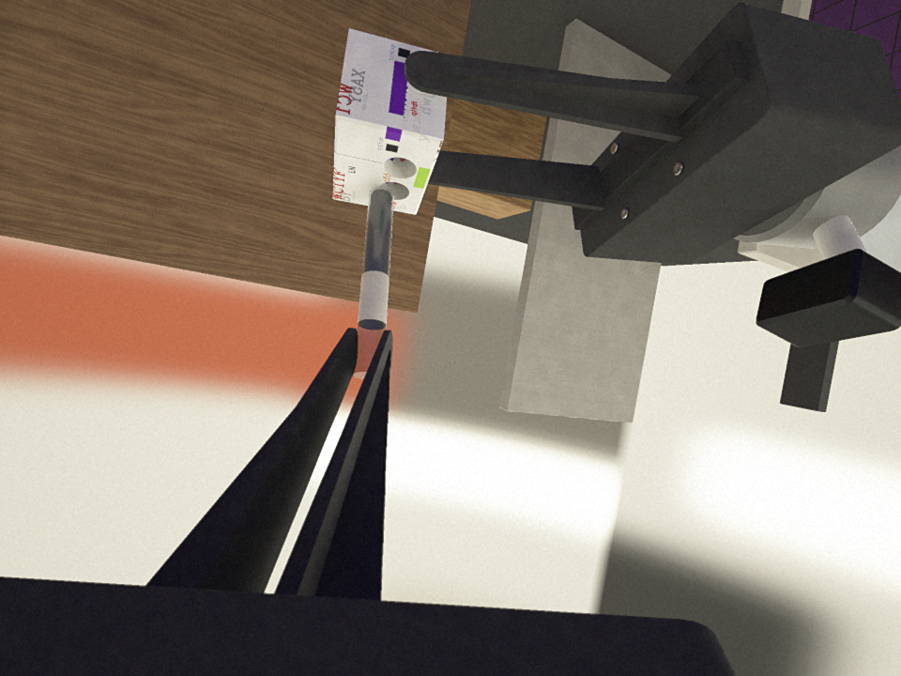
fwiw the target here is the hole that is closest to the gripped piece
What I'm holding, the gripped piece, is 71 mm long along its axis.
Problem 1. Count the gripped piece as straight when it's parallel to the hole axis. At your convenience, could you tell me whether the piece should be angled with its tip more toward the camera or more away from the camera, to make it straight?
Toward
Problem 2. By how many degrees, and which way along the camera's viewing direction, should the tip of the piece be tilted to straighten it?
5° toward the camera
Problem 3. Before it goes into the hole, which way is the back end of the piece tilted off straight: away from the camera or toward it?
The back end is tilted 5° toward the camera.
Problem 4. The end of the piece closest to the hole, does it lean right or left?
It leans left.
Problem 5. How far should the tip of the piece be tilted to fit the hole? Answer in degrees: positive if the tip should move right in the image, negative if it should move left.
+2°
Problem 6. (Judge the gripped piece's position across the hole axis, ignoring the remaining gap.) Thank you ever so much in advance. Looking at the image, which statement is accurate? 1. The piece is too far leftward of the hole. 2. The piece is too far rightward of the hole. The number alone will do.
1
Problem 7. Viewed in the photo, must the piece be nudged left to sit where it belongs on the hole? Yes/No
No
